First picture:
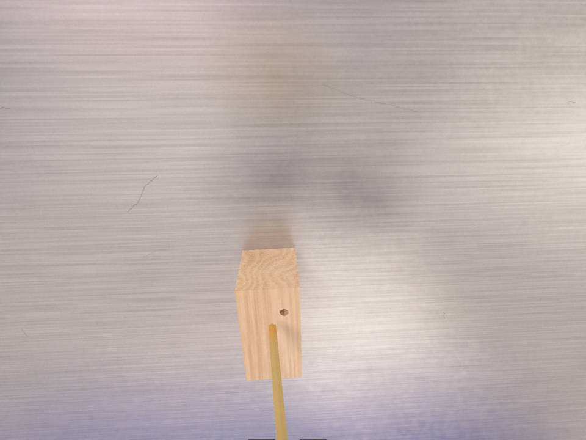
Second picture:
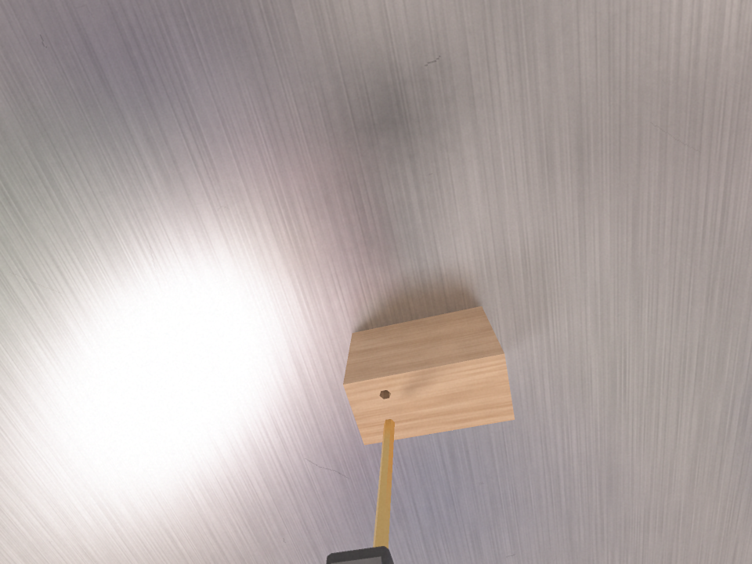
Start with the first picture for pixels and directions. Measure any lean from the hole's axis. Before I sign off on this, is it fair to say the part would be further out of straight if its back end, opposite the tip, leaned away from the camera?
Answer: No
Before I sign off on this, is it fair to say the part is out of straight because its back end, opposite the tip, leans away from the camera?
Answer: No
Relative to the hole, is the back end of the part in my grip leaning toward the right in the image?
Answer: Yes
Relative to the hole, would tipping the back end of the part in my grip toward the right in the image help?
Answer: No
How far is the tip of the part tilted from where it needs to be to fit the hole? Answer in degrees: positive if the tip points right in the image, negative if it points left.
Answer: -4°
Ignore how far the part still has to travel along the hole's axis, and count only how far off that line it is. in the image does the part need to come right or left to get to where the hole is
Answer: right
